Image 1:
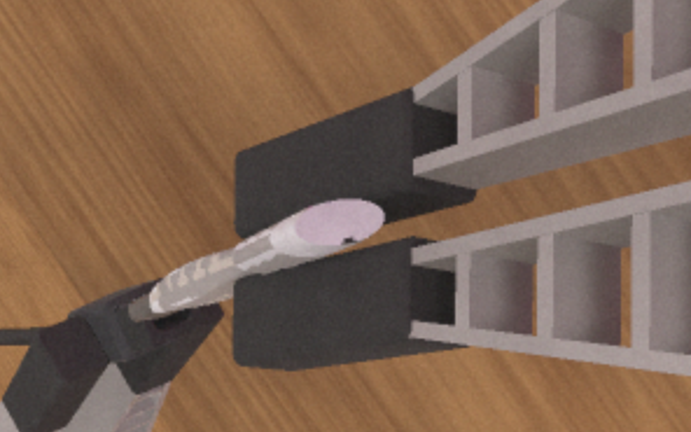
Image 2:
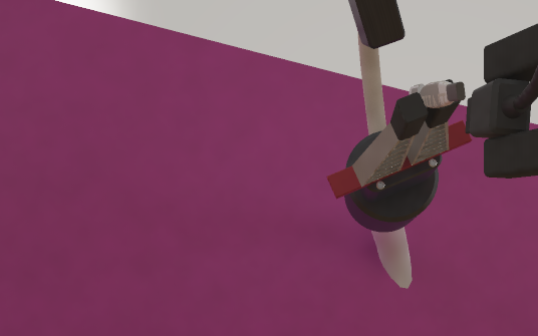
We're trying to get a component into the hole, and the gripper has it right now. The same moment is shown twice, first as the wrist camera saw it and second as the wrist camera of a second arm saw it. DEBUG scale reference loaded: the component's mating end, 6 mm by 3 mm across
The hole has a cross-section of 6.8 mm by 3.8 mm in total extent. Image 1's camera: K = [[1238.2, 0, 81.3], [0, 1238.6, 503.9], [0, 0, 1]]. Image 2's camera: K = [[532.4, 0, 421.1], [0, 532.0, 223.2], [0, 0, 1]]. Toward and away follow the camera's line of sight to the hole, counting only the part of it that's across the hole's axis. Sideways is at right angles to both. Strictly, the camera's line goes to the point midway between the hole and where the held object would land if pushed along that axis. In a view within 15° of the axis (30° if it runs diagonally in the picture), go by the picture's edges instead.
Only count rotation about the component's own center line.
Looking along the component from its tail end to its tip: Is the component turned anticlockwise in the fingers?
Yes
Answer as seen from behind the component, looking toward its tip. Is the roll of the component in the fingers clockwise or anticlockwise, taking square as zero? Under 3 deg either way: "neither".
Anticlockwise
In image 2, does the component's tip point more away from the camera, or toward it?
Toward
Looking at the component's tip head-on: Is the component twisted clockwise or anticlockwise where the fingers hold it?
Clockwise
